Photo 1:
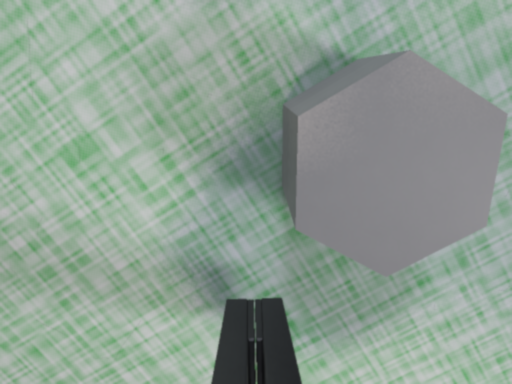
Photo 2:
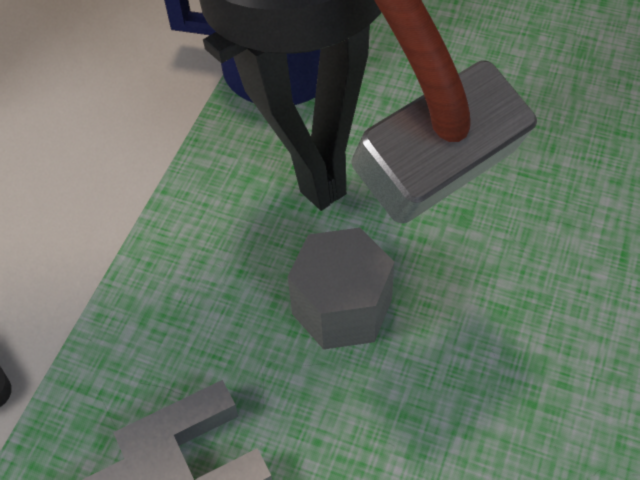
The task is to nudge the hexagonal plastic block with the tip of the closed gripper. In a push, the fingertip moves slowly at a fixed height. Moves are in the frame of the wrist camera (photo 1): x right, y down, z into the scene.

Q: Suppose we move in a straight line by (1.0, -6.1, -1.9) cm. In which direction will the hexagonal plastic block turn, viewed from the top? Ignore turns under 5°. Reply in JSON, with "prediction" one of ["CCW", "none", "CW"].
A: {"prediction": "CW"}
